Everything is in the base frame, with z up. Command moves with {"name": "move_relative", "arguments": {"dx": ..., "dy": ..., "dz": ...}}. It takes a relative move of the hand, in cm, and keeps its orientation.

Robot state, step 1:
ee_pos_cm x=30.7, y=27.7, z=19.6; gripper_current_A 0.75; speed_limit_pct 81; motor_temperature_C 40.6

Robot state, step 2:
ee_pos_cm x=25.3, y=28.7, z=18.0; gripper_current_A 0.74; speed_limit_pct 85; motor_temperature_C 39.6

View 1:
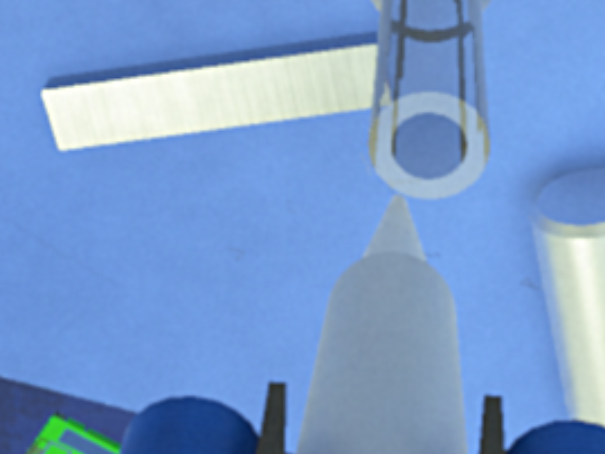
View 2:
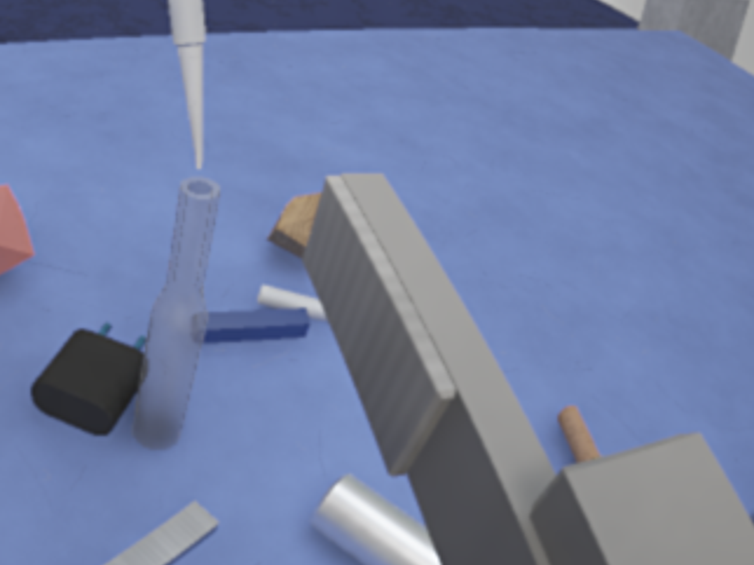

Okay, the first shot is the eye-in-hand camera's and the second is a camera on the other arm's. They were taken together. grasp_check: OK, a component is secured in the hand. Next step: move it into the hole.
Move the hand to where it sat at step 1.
{"name": "move_relative", "arguments": {"dx": 5.4, "dy": -1.0, "dz": 1.6}}
